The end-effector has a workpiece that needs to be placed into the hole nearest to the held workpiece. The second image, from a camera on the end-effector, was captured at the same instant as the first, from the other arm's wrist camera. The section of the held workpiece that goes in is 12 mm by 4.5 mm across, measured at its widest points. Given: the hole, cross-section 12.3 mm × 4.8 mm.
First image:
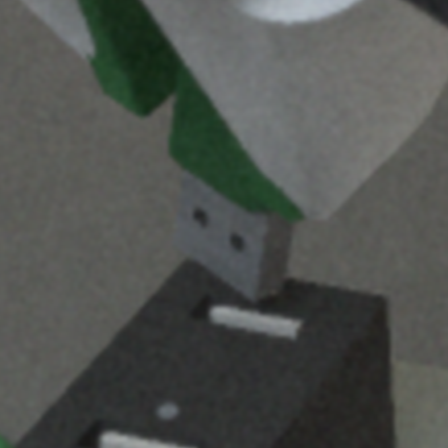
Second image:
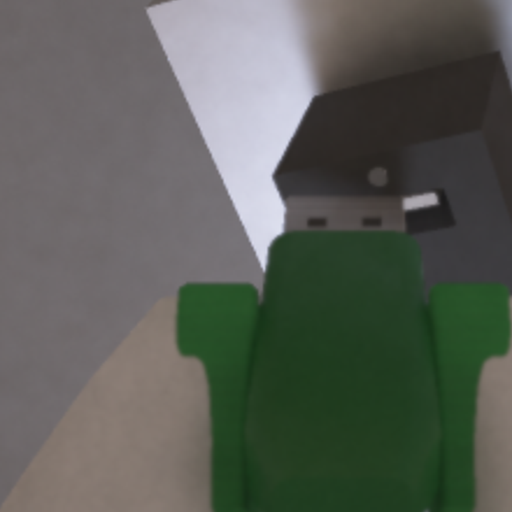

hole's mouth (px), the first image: (251, 315)
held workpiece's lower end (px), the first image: (228, 266)
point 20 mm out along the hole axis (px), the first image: (235, 144)
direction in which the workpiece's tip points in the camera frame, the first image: [-0.24, 0.78, 0.57]
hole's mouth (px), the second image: (394, 217)
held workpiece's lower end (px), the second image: (344, 215)
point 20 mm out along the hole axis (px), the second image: (357, 332)
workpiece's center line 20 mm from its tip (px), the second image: (343, 320)
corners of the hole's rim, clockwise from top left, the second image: (333, 209), (443, 187), (457, 225), (348, 246)
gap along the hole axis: 3.2 mm
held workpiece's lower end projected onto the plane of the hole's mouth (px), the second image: (351, 199)
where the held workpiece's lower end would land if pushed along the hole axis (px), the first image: (230, 292)
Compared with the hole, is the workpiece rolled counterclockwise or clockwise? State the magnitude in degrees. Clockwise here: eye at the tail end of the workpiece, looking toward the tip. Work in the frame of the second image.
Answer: 19.5° clockwise
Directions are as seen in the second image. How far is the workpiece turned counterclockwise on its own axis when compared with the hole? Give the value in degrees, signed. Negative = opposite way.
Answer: -19.5
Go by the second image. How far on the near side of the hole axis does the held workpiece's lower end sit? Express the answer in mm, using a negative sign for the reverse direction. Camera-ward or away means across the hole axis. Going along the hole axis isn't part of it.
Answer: 0.3
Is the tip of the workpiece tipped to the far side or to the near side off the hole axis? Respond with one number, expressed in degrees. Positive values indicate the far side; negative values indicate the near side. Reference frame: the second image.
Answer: 7.8
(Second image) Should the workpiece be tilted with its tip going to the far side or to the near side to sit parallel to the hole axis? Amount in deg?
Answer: 7.8° to the near side
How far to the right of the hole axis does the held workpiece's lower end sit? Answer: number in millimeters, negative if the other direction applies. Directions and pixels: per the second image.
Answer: -5.0
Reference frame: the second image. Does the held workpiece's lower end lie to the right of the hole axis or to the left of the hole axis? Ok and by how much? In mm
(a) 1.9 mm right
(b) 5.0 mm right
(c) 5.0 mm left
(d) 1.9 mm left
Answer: c
